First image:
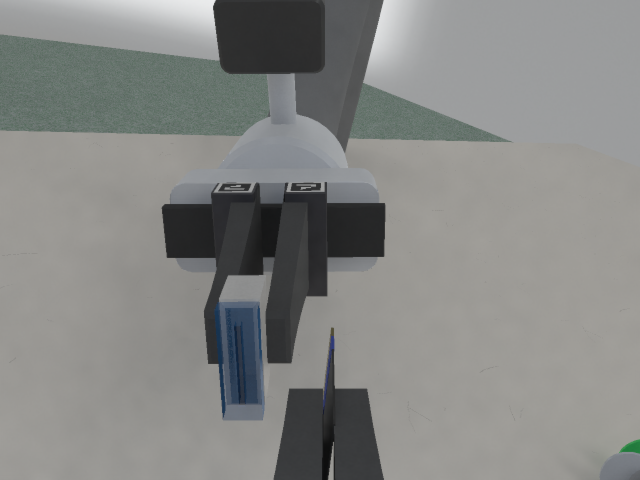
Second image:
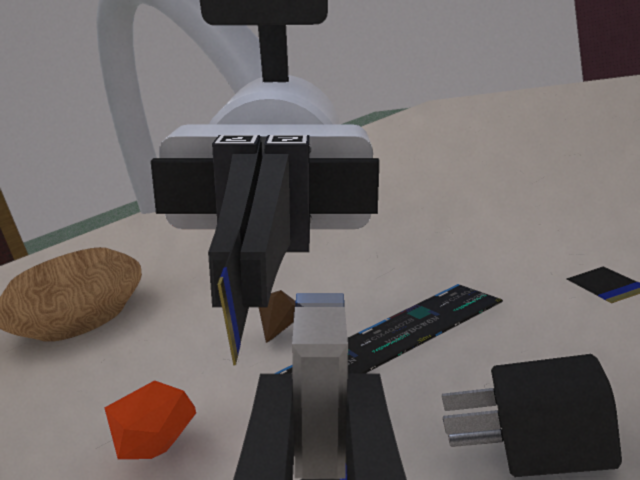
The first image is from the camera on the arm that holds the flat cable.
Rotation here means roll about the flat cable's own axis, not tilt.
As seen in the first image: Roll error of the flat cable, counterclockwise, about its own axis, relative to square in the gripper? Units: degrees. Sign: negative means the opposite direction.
-6
